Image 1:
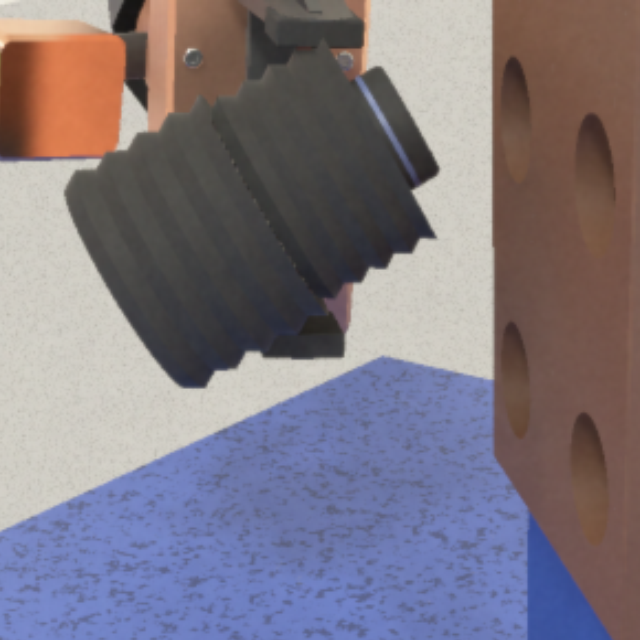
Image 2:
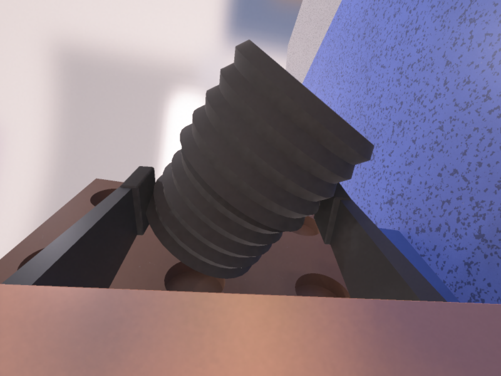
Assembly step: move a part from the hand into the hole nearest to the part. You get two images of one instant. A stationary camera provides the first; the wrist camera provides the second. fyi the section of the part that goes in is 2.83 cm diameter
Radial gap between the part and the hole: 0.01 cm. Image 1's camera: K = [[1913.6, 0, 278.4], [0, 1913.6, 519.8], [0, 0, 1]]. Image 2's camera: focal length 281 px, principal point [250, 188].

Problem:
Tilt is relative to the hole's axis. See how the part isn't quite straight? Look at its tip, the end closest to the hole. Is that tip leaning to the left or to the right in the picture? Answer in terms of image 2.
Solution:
Left

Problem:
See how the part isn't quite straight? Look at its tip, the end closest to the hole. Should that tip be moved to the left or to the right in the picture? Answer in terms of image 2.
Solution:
Right

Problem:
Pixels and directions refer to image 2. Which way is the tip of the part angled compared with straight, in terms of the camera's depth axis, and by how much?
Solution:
Away from the camera, 5°

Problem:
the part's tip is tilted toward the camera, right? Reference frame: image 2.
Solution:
no

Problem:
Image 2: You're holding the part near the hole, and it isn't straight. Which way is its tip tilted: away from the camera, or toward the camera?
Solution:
away

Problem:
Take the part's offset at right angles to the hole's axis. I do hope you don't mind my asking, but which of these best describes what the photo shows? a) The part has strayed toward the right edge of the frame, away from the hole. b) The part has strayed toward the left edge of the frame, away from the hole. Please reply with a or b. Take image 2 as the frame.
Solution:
b
